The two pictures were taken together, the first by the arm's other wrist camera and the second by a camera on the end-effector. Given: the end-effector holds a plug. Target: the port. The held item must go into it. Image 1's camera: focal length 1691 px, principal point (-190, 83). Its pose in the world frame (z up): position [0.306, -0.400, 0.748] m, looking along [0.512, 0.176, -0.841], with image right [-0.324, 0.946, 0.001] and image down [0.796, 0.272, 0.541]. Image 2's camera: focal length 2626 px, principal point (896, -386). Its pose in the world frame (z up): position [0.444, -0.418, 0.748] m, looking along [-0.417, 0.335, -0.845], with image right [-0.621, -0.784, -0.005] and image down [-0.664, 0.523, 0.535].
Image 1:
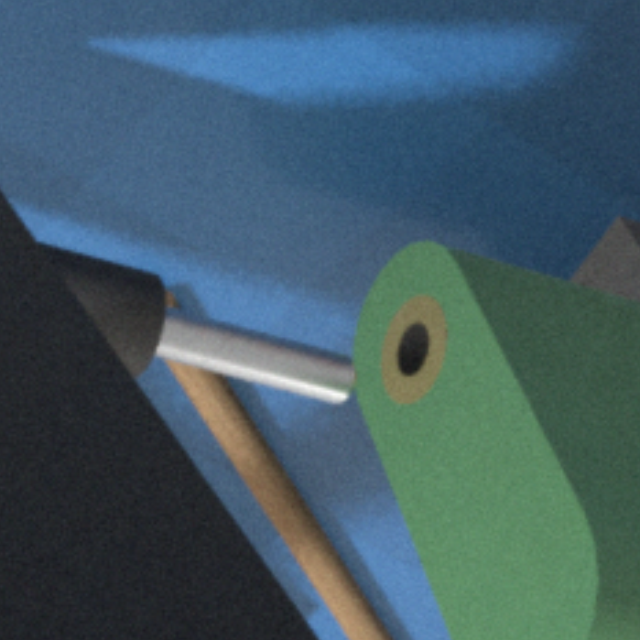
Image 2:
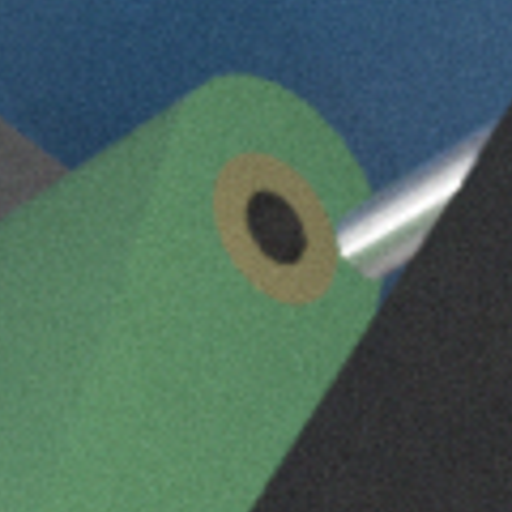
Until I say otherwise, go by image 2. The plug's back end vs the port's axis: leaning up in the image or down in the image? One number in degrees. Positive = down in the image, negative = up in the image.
0.0
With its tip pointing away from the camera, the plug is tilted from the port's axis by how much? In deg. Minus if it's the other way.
0.2
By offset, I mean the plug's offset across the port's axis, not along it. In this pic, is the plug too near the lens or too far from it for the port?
Too near
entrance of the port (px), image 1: (413, 349)
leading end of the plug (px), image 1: (346, 380)
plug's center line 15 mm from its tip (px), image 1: (176, 335)
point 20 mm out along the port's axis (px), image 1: (197, 289)
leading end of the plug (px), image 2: (357, 248)
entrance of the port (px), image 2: (275, 227)
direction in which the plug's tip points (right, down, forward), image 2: [-0.78, 0.52, 0.34]
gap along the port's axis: 8.2 mm
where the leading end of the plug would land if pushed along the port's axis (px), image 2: (250, 315)
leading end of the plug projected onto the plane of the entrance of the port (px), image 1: (437, 405)
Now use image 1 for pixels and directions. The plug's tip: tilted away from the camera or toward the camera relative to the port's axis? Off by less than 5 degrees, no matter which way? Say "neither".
neither
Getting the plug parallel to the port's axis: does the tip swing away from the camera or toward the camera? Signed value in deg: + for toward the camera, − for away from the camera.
0.1
